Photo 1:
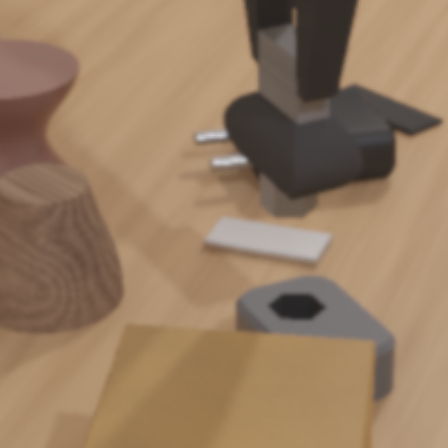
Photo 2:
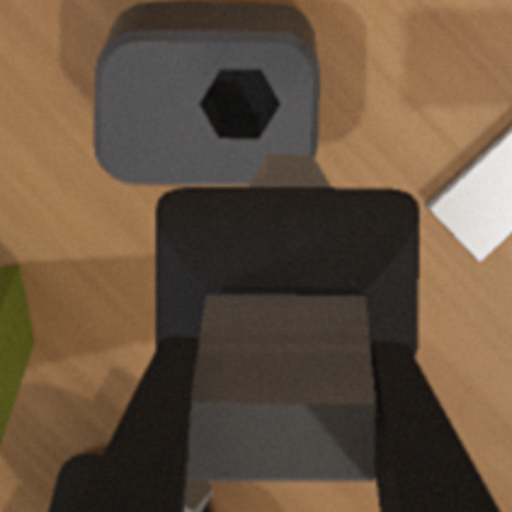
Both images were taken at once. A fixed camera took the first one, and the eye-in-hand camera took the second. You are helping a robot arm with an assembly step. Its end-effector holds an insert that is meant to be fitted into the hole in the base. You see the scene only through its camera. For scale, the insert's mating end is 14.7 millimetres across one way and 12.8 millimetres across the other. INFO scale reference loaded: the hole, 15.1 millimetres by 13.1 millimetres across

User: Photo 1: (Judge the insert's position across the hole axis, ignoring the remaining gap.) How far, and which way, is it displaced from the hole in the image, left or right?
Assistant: 2.5 mm left

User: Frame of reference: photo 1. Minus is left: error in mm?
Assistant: -2.5 mm

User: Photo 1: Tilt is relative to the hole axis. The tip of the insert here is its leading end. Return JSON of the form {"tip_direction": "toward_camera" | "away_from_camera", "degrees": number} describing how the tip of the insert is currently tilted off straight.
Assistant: {"tip_direction": "away_from_camera", "degrees": 2.3}

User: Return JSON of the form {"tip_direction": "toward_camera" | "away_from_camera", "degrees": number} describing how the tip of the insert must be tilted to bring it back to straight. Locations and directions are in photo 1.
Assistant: {"tip_direction": "toward_camera", "degrees": 2.3}

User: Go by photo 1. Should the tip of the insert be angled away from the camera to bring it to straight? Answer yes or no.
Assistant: no

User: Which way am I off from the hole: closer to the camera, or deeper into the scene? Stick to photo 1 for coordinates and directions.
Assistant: Deeper into the scene.
